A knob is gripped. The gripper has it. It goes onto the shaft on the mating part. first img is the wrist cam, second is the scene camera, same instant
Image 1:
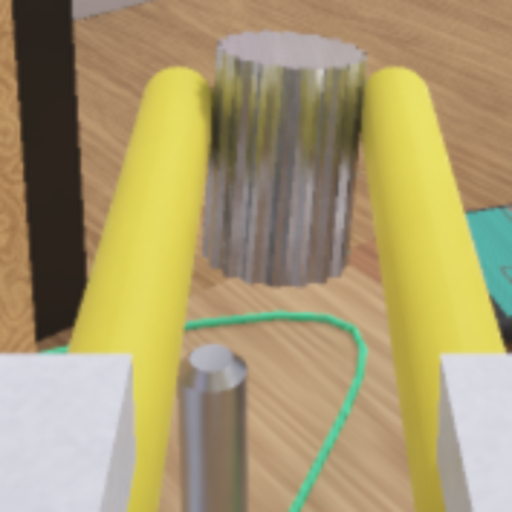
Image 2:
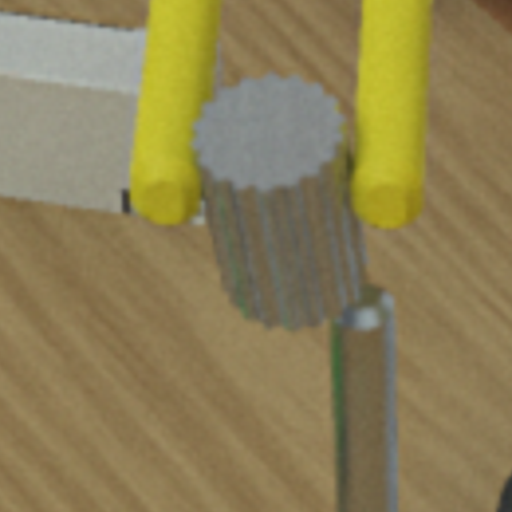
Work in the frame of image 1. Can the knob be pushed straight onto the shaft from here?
No. Swing the knob's rear end 5 degrees left and 8 degrees to the near side, pivoting on its lower end. Move the knob 7.1 mm left and 5.8 mm to the near side. Then guide it straight on.
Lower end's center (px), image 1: (274, 255)
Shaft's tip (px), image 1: (211, 357)
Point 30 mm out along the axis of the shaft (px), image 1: (206, 103)
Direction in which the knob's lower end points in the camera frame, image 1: [-0.08, 0.98, 0.15]
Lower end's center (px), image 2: (295, 274)
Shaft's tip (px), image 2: (360, 296)
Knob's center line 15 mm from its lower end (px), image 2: (278, 185)
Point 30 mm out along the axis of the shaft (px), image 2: (354, 90)
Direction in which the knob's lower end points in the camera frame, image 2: [0.08, 0.53, 0.84]
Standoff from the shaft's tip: 8.8 mm
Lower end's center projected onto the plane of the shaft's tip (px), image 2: (298, 332)
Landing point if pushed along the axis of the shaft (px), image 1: (275, 324)
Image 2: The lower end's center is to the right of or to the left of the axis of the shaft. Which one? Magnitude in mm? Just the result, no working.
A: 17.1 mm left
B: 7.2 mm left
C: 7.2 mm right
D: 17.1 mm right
B
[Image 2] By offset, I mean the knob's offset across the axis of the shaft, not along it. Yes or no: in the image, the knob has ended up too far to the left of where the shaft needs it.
Yes
